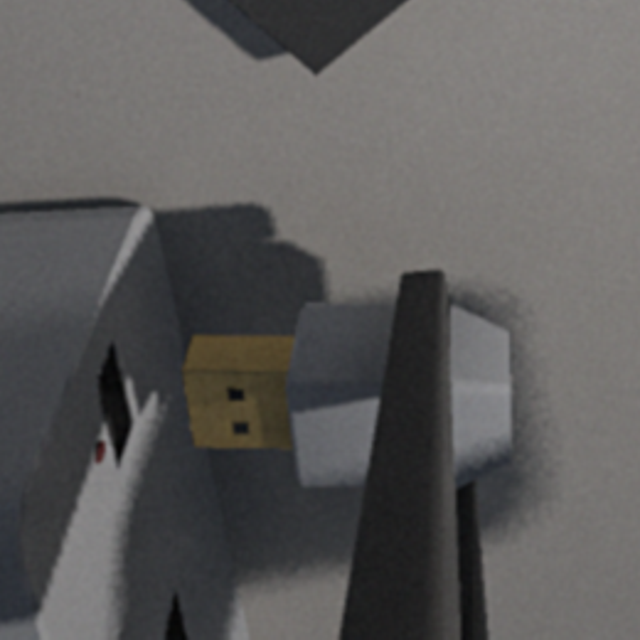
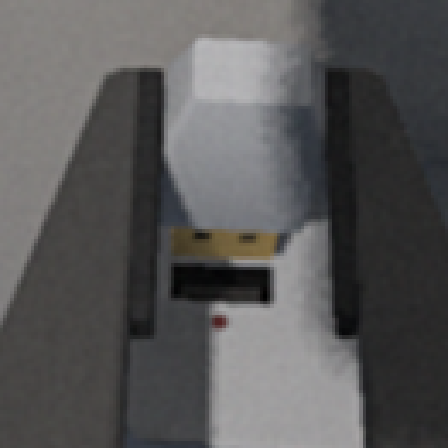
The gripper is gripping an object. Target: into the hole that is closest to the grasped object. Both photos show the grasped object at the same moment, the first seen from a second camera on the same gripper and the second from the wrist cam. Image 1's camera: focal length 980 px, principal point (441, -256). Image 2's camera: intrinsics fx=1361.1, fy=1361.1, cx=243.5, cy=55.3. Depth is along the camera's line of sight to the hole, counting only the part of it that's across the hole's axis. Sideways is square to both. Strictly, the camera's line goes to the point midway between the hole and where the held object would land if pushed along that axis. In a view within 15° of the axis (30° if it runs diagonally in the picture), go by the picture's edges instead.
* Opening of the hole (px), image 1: (115, 404)
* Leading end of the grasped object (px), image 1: (192, 391)
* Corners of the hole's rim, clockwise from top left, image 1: (112, 341), (132, 423), (118, 466), (96, 383)
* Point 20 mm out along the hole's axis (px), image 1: (292, 396)
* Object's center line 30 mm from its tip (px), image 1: (460, 395)
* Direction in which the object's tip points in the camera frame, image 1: [-1.00, 0.02, 0.05]
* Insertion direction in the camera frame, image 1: [-1.00, 0.07, 0.05]
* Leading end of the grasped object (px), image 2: (221, 242)
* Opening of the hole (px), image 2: (221, 283)
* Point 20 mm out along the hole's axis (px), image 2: (226, 199)
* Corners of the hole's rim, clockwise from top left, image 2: (171, 262), (272, 267), (271, 304), (169, 299)
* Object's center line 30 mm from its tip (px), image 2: (247, 102)
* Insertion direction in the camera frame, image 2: [-0.04, 0.60, 0.80]
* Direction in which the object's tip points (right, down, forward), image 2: [-0.10, 0.58, 0.81]
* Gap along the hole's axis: 9 mm
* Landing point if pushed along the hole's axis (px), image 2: (219, 276)
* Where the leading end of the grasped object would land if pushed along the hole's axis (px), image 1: (117, 394)
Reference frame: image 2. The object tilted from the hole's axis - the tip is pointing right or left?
Left
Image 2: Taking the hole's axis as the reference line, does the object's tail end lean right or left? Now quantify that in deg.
Right, 3 degrees
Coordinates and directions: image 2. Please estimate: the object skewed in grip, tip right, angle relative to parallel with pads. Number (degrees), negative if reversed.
-6
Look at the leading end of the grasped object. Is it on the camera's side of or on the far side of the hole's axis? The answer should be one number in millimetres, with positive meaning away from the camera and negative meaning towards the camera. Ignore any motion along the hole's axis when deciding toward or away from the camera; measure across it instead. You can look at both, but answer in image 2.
1
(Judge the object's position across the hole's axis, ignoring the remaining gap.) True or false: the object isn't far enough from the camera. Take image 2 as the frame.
False
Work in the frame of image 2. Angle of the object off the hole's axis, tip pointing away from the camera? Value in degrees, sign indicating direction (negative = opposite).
1
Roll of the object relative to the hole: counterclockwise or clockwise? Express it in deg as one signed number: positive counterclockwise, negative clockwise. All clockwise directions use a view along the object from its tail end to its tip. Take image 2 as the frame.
2
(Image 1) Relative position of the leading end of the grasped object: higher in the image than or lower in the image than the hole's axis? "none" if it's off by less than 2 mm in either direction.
none
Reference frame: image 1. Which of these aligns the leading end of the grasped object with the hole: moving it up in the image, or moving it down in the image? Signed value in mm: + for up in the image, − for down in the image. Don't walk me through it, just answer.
-1
